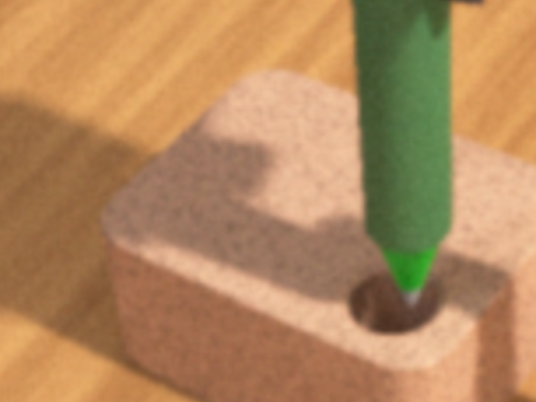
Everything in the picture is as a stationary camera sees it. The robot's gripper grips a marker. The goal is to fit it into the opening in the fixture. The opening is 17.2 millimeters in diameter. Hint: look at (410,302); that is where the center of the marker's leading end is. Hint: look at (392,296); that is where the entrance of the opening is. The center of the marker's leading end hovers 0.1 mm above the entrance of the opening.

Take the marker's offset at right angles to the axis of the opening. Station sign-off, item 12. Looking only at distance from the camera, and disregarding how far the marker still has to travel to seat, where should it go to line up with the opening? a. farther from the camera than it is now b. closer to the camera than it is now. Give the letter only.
a
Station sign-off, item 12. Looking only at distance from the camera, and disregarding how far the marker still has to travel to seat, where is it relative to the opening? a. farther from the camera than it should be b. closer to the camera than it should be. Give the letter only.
b
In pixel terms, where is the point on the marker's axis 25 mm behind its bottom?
(407,203)
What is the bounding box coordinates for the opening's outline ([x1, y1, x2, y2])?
[347, 264, 438, 329]
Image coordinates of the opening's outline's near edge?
(393,330)
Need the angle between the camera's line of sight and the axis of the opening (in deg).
44
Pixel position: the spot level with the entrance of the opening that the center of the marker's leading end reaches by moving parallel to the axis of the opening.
(410,302)
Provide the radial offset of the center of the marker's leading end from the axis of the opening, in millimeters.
3.8
